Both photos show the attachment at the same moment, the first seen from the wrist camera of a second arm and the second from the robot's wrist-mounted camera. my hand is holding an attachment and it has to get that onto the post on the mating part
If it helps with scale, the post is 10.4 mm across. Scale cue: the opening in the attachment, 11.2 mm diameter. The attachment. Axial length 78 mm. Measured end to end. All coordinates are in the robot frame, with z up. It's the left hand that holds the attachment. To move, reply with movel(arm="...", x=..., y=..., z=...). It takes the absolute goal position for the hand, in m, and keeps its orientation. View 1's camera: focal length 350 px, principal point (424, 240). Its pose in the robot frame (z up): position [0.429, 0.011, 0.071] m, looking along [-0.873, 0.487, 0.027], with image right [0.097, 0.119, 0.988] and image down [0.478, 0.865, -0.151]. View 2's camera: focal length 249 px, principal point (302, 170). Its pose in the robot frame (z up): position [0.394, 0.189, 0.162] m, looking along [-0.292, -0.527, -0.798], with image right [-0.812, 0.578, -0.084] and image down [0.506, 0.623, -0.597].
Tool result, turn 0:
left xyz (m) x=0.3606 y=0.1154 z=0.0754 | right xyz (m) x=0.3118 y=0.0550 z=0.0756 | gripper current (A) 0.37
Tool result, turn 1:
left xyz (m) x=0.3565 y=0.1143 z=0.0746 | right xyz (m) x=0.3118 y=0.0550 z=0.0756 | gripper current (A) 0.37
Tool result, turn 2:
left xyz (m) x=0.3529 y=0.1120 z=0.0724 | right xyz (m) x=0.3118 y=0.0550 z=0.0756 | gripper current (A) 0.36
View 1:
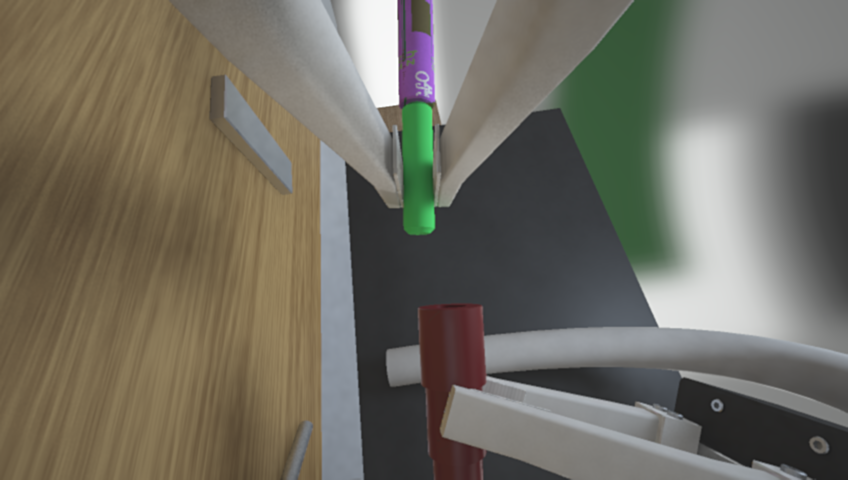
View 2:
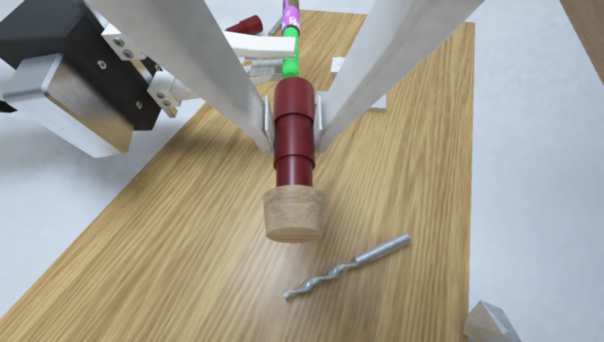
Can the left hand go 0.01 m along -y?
movel(arm="left", x=0.3529, y=0.1020, z=0.0724)

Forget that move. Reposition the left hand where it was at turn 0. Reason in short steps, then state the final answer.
Now at x=0.3529 y=0.1120 z=0.0724
Move by x=0.0077 y=0.0034 z=0.0030
x: 0.3529 + 0.0077 = 0.3606
y: 0.1120 + 0.0034 = 0.1154
z: 0.0724 + 0.0030 = 0.0754
=> movel(arm="left", x=0.3606, y=0.1154, z=0.0754)
